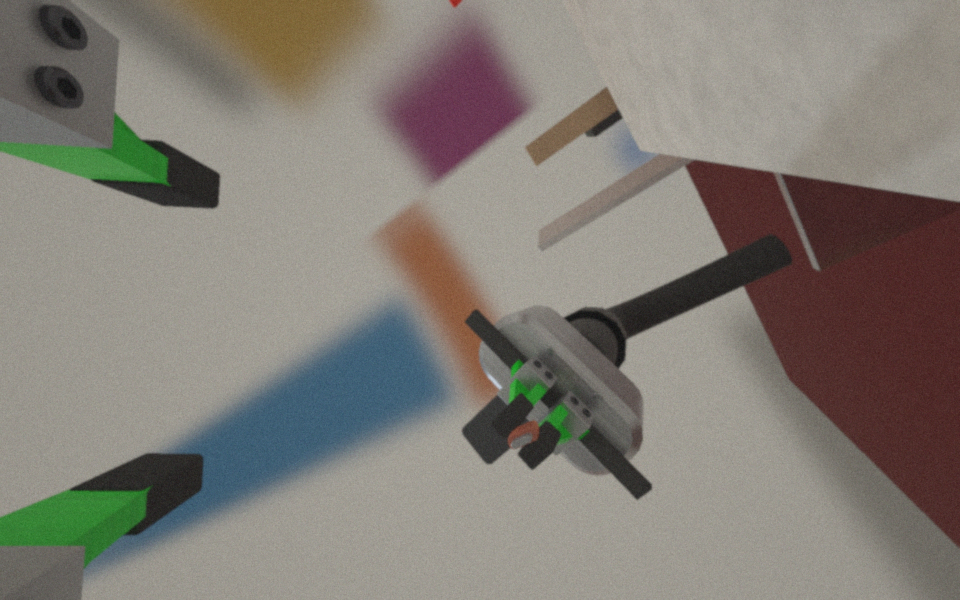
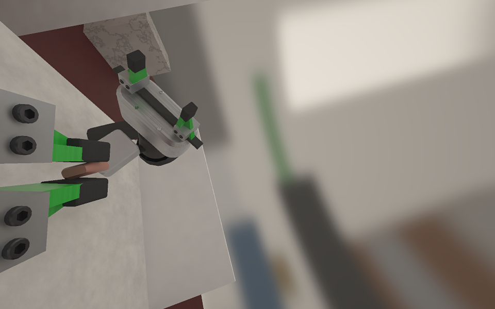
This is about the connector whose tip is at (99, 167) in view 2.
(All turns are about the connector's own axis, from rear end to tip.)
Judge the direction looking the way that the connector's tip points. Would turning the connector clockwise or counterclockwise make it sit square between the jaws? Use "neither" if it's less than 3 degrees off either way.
clockwise

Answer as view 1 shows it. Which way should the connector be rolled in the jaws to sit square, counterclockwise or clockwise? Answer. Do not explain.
counterclockwise

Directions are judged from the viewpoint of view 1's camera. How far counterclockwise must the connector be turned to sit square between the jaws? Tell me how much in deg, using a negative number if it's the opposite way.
20
